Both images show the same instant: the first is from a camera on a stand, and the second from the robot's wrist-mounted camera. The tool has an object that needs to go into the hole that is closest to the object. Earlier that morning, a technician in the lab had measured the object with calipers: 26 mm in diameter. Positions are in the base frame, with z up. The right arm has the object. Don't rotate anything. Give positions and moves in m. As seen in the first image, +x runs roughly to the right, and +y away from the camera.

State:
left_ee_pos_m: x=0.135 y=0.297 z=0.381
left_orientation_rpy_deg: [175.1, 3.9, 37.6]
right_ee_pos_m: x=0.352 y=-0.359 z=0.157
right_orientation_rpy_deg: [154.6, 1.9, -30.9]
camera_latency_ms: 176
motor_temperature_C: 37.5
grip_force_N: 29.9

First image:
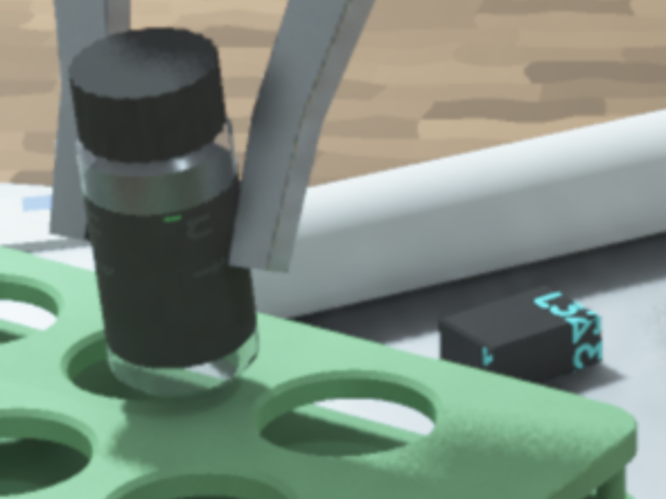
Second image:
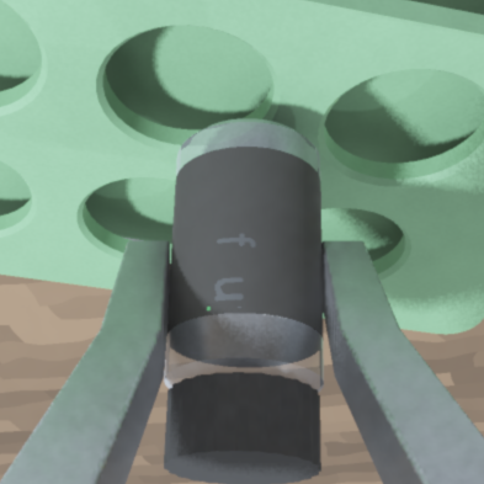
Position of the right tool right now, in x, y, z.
x=0.352 y=-0.359 z=0.157
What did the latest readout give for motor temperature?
37.5 C
